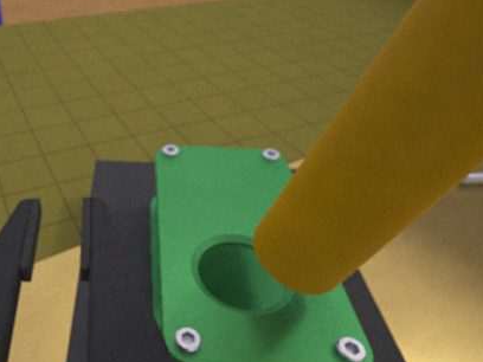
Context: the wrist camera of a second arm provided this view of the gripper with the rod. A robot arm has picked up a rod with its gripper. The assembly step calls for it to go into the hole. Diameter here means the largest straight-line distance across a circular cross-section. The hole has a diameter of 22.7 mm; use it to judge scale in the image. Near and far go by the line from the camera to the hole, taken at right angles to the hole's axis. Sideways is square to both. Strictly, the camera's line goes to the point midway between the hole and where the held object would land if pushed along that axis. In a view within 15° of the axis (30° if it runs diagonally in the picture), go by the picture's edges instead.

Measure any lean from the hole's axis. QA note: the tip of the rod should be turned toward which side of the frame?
Right
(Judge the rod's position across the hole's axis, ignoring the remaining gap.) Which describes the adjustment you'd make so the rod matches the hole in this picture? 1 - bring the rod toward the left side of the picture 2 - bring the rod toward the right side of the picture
1
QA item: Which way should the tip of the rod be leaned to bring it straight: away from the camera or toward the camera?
The tip should be leaned 7° toward the camera.
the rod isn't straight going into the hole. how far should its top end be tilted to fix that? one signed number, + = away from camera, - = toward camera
+7°
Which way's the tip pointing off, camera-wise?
Away from the camera.
